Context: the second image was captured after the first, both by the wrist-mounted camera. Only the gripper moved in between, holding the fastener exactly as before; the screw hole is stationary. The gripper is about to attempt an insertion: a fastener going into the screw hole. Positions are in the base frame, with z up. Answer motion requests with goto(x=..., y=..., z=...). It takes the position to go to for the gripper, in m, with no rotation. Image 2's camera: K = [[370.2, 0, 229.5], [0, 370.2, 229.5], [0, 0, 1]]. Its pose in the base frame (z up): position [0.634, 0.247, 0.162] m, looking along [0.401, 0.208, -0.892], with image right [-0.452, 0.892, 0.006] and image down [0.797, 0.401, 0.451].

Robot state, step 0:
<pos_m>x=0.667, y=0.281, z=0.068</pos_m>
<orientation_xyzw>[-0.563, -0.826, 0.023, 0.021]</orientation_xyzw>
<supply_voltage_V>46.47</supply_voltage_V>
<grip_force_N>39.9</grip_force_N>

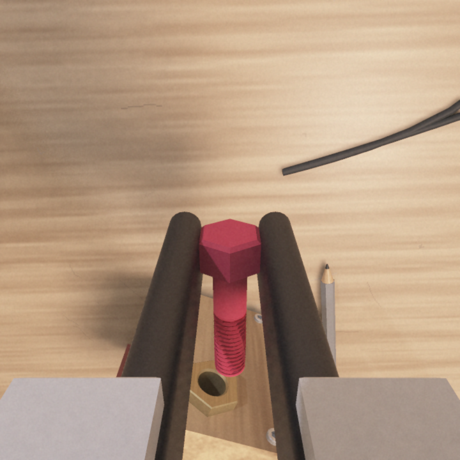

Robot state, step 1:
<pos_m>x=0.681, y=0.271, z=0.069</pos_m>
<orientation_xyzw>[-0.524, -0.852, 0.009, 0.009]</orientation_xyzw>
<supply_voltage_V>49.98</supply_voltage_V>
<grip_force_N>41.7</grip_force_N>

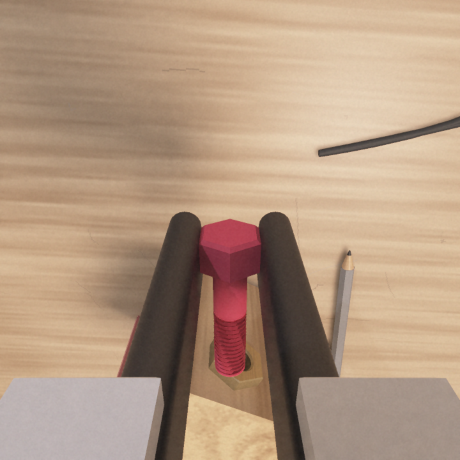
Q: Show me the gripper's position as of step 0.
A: x=0.667, y=0.281, z=0.068
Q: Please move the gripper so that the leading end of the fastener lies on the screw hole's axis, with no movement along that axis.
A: goto(x=0.681, y=0.279, z=0.055)
